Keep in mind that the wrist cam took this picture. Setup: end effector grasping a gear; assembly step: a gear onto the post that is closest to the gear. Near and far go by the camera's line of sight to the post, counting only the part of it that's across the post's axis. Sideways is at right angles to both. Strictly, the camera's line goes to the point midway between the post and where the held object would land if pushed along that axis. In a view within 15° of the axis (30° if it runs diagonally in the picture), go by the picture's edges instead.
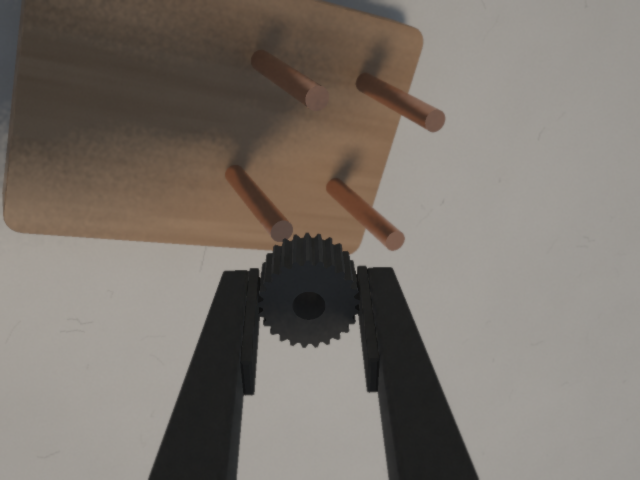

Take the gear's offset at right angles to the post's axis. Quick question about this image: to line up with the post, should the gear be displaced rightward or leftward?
It should be displaced rightward.
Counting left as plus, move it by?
-2 mm
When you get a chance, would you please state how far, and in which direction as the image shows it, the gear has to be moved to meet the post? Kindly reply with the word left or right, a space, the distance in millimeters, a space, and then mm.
right 2 mm
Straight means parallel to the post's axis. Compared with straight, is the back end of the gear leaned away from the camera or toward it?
Toward the camera
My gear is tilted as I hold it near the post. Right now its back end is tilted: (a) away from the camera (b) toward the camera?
b
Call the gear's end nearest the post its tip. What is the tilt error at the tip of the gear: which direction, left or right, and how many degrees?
Right, 17°
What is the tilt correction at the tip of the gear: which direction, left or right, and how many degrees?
Left, 17°
